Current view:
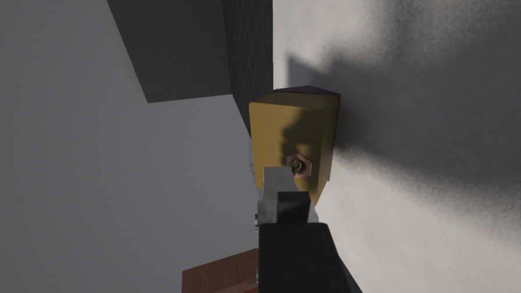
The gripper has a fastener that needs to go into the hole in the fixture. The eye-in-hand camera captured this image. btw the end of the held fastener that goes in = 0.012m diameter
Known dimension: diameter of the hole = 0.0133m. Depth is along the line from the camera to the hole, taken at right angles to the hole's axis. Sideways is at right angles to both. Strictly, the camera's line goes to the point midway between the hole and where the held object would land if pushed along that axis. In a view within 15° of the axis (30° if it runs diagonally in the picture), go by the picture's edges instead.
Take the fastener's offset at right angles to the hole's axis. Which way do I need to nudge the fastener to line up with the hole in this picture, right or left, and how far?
Right, 3 mm

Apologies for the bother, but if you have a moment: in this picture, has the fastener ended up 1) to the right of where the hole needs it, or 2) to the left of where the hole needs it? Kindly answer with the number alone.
2
